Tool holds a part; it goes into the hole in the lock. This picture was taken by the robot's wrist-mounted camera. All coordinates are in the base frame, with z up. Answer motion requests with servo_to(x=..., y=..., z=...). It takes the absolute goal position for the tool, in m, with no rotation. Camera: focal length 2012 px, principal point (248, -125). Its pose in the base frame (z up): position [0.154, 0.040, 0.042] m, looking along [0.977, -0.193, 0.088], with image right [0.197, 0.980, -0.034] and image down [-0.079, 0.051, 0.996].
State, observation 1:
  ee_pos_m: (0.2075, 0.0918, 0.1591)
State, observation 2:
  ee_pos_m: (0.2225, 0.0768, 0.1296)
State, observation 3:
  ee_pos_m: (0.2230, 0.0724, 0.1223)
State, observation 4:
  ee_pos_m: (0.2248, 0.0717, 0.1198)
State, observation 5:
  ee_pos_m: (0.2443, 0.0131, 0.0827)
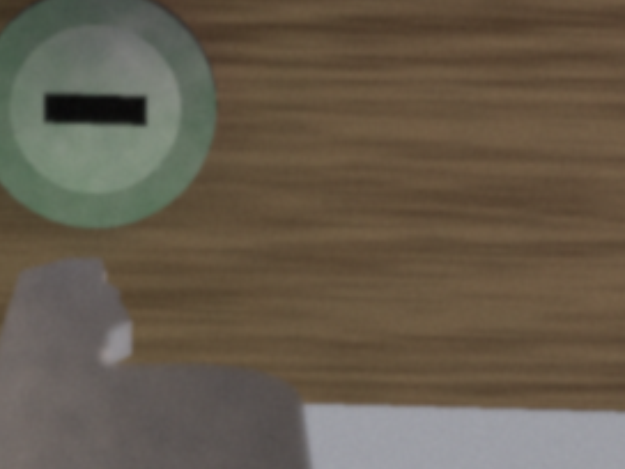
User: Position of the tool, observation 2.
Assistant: (0.2225, 0.0768, 0.1296)

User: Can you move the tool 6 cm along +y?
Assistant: servo_to(x=0.2443, y=0.0731, z=0.0827)

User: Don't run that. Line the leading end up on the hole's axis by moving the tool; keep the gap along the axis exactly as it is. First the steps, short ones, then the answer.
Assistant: Now at (0.2443, 0.0131, 0.0827)
Move by (-0.0002, -0.0008, -0.0054)
x: 0.2443 - 0.0002 = 0.2441
y: 0.0131 - 0.0008 = 0.0123
z: 0.0827 - 0.0054 = 0.0773
Final answer: servo_to(x=0.2441, y=0.0123, z=0.0773)
